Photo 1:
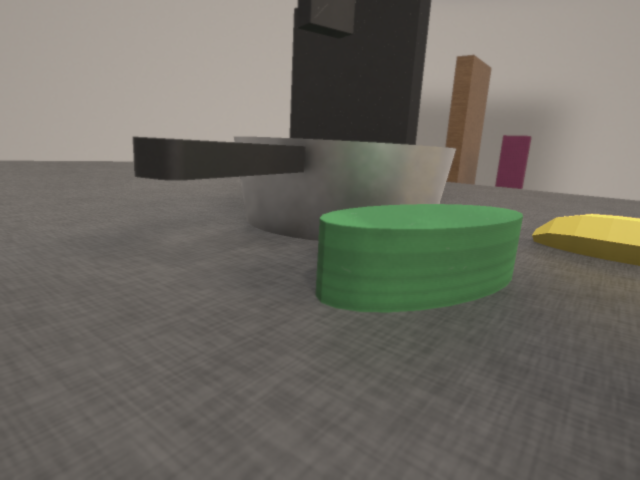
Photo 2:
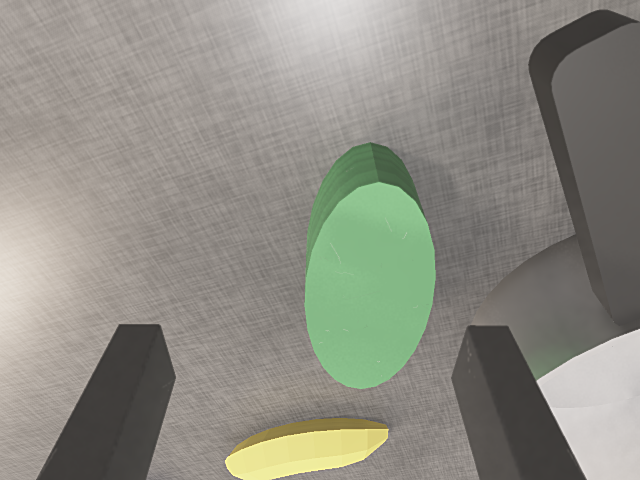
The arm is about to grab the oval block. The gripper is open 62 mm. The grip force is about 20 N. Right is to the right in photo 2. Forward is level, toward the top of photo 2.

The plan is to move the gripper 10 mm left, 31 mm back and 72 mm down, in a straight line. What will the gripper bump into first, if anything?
The oval block

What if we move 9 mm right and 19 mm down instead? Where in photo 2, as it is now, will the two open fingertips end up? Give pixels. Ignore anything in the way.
(227, 291) and (477, 292)

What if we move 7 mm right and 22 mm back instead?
(216, 411) and (470, 411)

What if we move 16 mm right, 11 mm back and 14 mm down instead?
(255, 336) and (500, 337)
